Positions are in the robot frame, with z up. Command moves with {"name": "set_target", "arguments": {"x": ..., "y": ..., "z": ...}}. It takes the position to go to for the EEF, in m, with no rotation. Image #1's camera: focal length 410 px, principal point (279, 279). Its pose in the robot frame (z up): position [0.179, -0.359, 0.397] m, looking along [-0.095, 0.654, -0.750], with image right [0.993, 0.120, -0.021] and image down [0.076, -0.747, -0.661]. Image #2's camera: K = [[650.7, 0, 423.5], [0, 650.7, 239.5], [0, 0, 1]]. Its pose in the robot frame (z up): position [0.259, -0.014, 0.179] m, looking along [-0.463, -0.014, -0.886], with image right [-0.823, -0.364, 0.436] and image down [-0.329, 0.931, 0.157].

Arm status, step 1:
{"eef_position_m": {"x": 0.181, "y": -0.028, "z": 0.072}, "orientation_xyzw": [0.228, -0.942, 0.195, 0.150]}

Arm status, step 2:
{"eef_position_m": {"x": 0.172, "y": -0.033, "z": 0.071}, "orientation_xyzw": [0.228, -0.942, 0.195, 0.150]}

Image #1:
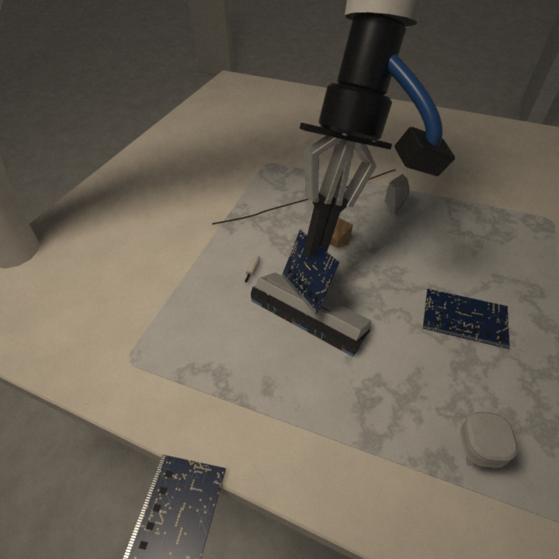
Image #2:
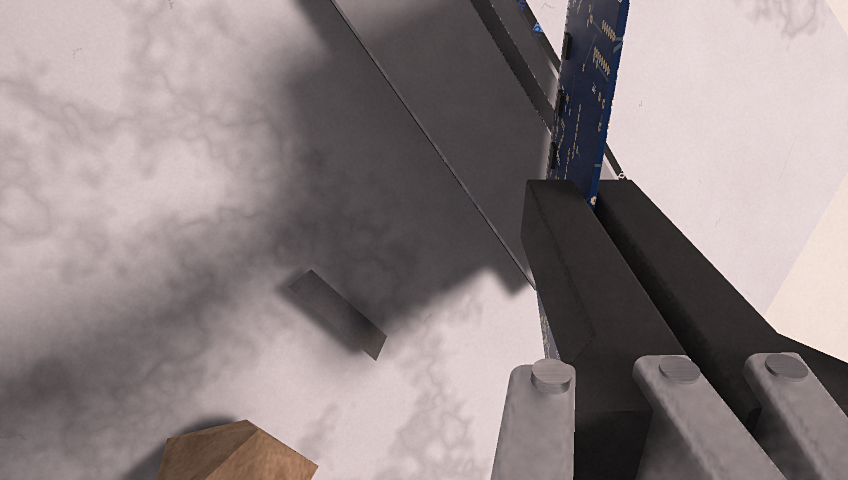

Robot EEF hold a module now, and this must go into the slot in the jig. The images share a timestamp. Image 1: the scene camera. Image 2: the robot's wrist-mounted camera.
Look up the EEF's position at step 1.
{"x": 0.181, "y": -0.028, "z": 0.072}
